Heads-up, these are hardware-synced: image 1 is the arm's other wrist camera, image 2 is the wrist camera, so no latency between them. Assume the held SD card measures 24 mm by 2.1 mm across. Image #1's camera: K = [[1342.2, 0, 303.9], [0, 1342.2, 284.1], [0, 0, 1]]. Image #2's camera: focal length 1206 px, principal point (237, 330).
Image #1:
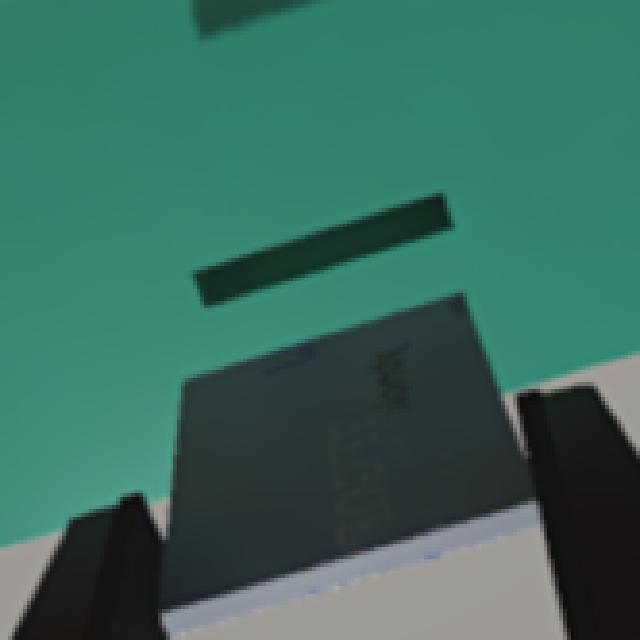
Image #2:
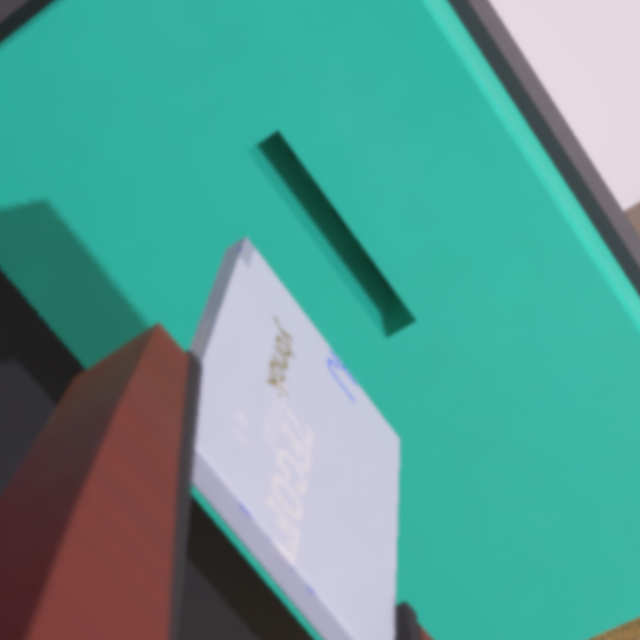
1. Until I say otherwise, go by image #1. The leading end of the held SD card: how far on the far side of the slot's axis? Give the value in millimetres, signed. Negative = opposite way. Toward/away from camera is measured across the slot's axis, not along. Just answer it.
-1
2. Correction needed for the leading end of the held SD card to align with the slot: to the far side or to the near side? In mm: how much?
far side, 1 mm
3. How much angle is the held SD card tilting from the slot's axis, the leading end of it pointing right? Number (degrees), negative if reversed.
0
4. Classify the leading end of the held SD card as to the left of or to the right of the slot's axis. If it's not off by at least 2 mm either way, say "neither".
neither
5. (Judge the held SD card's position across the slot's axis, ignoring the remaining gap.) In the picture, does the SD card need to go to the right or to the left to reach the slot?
It needs to go to the right.
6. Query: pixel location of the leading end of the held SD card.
(325, 346)
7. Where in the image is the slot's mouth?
(322, 250)
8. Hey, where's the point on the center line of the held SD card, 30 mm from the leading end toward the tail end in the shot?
(349, 551)
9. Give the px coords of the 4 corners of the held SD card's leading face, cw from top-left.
(182, 379), (462, 290), (469, 312), (191, 400)
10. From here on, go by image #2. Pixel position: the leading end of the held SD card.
(315, 345)
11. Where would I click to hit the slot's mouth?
(333, 238)
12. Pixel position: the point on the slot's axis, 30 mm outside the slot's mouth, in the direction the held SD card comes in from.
(312, 372)
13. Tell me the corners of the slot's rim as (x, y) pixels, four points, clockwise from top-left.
(246, 150), (278, 129), (417, 321), (385, 339)
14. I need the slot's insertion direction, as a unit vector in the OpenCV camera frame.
[0.13, -0.45, 0.89]
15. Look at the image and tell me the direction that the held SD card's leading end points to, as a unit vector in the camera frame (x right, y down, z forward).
[0.13, -0.44, 0.89]
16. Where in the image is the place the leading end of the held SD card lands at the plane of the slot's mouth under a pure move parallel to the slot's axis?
(332, 245)
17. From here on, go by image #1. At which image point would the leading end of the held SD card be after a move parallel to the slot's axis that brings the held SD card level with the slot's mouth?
(314, 246)
